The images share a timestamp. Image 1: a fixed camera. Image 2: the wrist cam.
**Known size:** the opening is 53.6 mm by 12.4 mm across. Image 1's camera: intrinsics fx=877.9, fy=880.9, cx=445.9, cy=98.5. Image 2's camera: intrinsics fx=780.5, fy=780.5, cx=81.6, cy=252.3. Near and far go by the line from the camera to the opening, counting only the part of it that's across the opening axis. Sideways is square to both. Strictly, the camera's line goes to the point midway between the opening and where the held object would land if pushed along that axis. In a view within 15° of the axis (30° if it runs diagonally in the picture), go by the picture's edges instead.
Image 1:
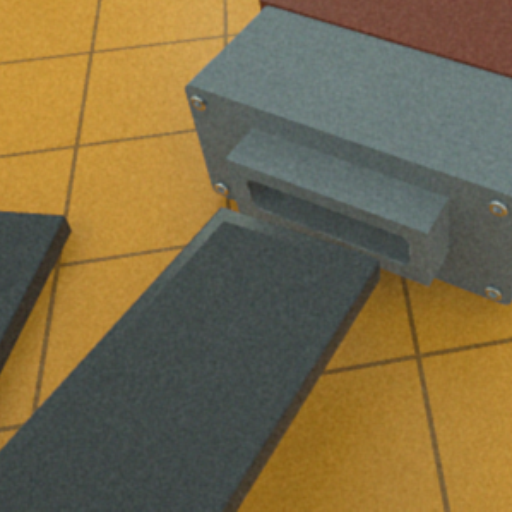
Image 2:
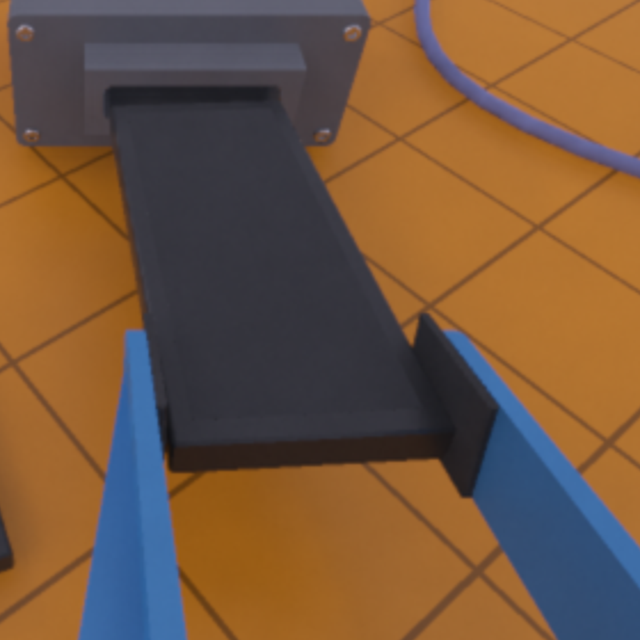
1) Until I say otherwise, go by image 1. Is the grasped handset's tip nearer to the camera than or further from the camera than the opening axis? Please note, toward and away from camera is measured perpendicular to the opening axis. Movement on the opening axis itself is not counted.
Nearer

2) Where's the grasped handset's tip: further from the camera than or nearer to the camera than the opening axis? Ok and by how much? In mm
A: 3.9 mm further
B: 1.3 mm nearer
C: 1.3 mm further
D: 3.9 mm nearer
D

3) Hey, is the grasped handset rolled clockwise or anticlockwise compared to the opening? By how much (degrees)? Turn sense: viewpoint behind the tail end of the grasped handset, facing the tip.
0°

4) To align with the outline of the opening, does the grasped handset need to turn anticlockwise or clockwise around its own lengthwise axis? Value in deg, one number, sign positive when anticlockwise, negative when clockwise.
0

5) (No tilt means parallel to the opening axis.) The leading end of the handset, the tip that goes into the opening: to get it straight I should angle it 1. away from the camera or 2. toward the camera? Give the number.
2
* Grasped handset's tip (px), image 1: (299, 242)
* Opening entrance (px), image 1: (326, 222)
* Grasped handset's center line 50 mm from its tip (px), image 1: (193, 381)
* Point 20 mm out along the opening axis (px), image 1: (288, 274)
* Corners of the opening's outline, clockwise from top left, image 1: (245, 178), (408, 239), (409, 267), (252, 206)
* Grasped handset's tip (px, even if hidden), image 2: (194, 115)
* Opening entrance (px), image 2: (191, 103)
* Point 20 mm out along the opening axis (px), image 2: (198, 145)
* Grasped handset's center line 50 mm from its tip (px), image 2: (230, 217)
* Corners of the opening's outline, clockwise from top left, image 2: (104, 86), (282, 86), (275, 119), (103, 119)
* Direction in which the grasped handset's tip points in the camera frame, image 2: [-0.06, -0.63, 0.77]
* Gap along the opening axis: 12.4 mm
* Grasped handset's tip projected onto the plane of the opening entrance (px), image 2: (190, 90)
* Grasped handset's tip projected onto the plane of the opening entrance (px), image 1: (322, 210)
